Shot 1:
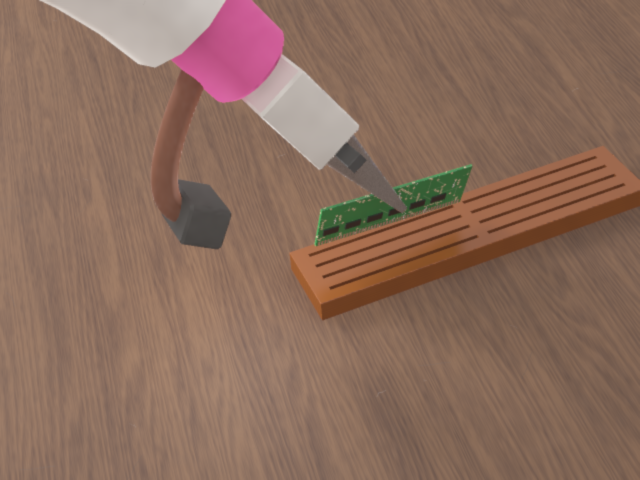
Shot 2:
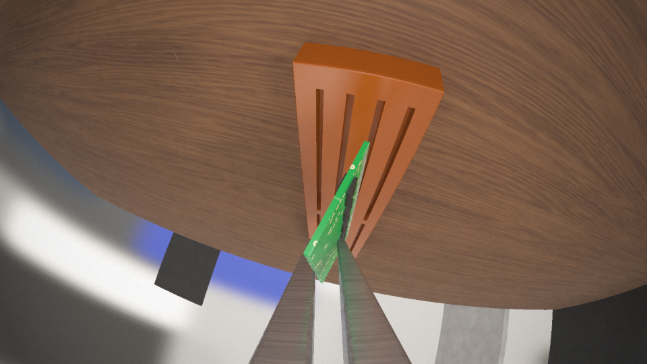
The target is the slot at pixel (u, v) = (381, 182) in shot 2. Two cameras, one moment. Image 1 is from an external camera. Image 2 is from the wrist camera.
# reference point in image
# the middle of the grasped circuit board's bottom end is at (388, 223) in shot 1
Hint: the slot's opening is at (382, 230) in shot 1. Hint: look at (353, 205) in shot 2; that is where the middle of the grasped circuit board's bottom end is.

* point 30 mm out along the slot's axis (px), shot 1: (381, 192)
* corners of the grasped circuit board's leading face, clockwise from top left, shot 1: (318, 243), (455, 201), (456, 203), (319, 245)
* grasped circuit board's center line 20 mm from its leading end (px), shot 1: (394, 202)
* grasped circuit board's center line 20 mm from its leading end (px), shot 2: (333, 245)
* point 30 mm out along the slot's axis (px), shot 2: (372, 242)
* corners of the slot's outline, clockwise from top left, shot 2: (406, 110), (414, 111), (367, 219), (363, 219)
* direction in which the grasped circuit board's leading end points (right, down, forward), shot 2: [0.46, -0.80, 0.37]
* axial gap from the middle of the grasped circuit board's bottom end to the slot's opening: 15.4 mm
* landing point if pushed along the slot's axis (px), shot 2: (359, 176)
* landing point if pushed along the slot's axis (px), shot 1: (389, 242)
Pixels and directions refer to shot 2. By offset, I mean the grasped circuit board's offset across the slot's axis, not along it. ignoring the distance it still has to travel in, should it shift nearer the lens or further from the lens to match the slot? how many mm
further from the lens, 2.0 mm
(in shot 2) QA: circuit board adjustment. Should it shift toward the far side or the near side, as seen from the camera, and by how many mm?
Far side, 2.0 mm
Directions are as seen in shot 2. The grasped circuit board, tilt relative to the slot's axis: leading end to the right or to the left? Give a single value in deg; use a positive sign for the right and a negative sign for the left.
15
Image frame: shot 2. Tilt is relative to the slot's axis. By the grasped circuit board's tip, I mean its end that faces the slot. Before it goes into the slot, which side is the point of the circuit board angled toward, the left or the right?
It's angled toward the right.
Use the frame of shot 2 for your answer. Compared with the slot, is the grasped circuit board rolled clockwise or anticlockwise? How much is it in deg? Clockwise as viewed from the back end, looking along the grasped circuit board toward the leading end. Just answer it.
1° anticlockwise
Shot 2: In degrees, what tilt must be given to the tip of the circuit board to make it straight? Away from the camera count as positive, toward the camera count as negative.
+3°
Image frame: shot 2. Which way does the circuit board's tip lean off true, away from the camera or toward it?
Toward
